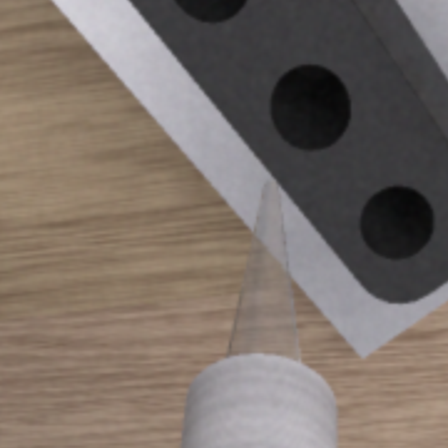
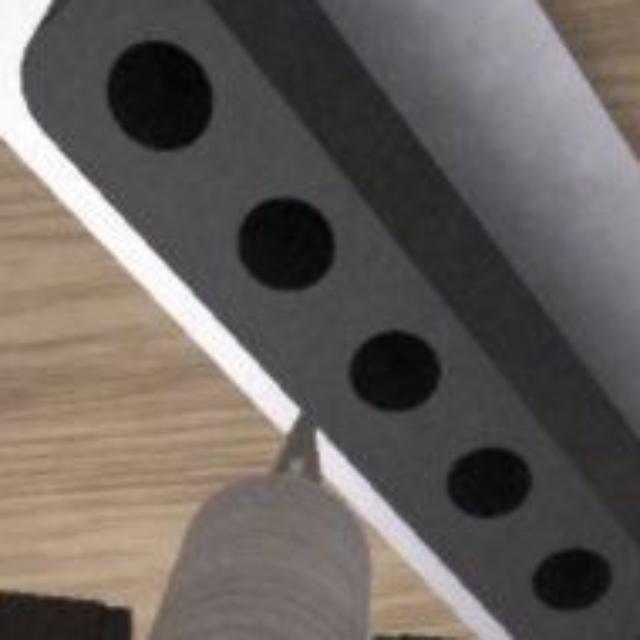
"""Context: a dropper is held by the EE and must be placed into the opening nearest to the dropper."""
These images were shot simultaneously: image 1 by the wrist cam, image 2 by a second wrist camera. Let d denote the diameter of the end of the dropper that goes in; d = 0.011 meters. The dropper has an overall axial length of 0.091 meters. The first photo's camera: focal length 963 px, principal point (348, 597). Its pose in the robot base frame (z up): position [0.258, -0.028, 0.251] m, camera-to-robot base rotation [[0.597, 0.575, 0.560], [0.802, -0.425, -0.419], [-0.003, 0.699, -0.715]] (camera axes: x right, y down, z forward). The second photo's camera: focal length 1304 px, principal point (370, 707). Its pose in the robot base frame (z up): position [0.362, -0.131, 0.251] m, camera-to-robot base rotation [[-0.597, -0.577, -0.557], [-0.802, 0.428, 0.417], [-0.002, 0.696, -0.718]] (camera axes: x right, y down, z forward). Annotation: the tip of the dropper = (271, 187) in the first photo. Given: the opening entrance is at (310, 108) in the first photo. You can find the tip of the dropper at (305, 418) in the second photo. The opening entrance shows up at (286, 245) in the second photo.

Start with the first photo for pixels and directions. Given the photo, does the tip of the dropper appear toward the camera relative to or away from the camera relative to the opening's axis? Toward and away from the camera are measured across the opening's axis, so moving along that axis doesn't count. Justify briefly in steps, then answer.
The first photo: tip at (271, 187), opening at (310, 108)
The second photo: tip at (305, 418), opening at (286, 245)
Let g be the gap along the axis, d the offset away from the first photo's camera, and s the offset to the right in the first photo
s ≈ -4.8 mm
In the first photo it looks 10.9 mm out along the axis: 0.3 g + 0.95 d + 0.04 s = 10.9
In the second photo it looks 20.2 mm out along the axis: 0.42 g - 0.91 d - 0.01 s = 20.2
Solving: g = 43.5 mm, d = -2.1 mm
Answer: toward
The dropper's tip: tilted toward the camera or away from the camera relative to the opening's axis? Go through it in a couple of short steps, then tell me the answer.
Tip at (271, 187)
30 mm back along its center line: (265, 329)
If it were straight, that would be at (256, 281)
The difference has a component of 48.5 px away from the camera
At about 7.19 px/mm, that's 48.5 / 7.19 = 6.7 mm
Its rear end leans asin(6.7 / 30) = 13° that way, so its tip points toward the camera
Answer: toward
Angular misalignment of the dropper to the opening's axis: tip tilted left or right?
left
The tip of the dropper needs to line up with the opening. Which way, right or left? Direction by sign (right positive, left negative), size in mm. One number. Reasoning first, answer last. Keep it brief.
Tip at (271, 187), opening at (310, 108)
Gap along the axis ≈ 43.4 mm
Pushed straight in, it lands at (285, 91)
Its miss has a component of 26.9 px left
Scale that way ≈ 5.58 px/mm
Offset = 26.9 / 5.58 = 4.8 mm
Answer: 4.8
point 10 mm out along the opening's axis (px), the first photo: (308, 128)
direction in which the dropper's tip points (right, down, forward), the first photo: [-0.02, -0.85, 0.53]
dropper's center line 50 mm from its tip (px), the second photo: (271, 589)
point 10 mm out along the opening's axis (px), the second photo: (283, 276)
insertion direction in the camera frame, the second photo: [0.00, -0.70, 0.72]
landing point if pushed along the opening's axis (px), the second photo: (316, 263)
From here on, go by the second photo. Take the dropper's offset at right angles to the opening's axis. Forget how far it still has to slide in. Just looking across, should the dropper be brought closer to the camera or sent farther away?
closer
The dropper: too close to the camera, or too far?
Too far
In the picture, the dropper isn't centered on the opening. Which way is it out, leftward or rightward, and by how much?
Rightward, 4.7 mm
